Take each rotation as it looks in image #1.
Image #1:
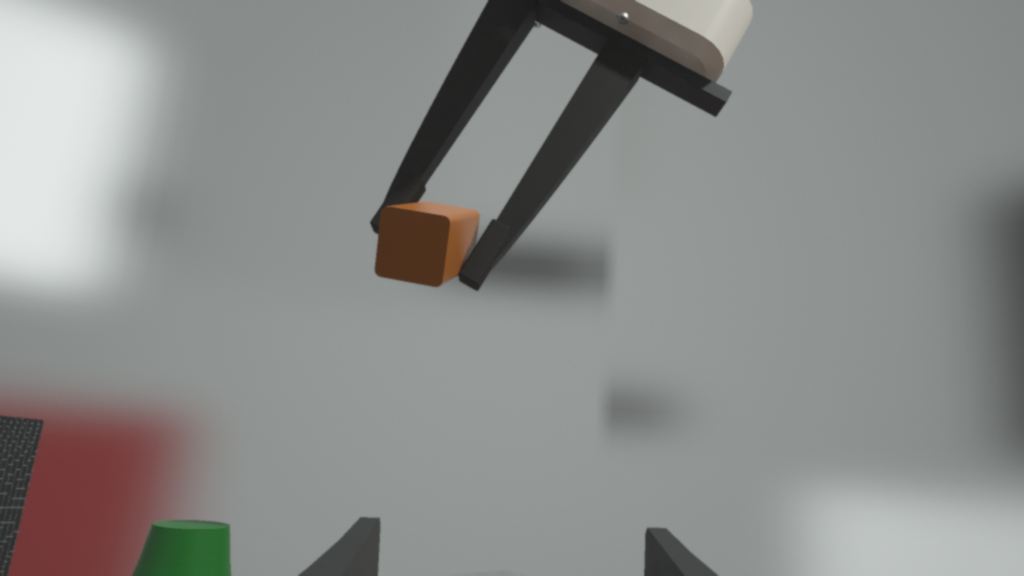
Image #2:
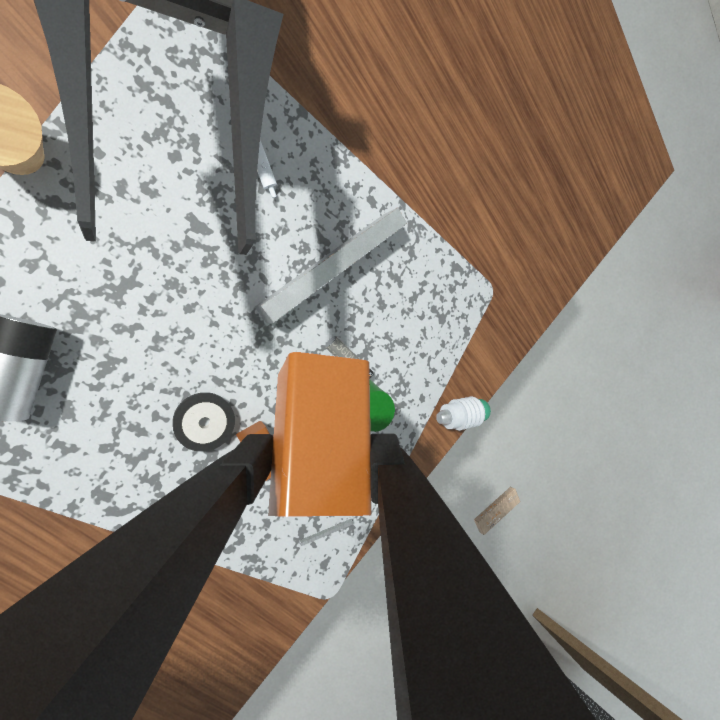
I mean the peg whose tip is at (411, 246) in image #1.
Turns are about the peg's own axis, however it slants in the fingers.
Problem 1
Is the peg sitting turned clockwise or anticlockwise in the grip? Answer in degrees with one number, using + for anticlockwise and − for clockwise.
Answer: 20
